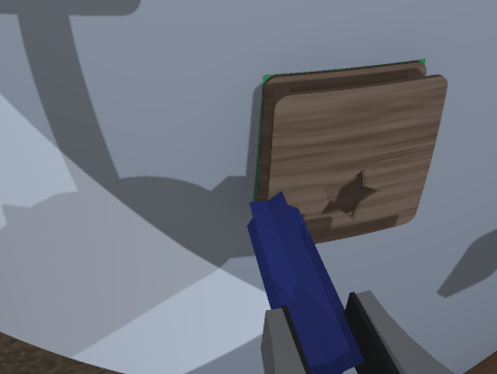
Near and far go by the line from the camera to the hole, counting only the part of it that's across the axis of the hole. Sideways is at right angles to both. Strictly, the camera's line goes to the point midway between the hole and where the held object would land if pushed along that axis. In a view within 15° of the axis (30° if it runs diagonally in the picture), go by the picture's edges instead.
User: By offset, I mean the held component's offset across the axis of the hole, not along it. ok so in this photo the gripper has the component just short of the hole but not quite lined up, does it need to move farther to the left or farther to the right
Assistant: farther to the right

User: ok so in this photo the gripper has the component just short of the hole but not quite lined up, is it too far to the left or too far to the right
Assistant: too far to the left

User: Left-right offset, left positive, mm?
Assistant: 26 mm
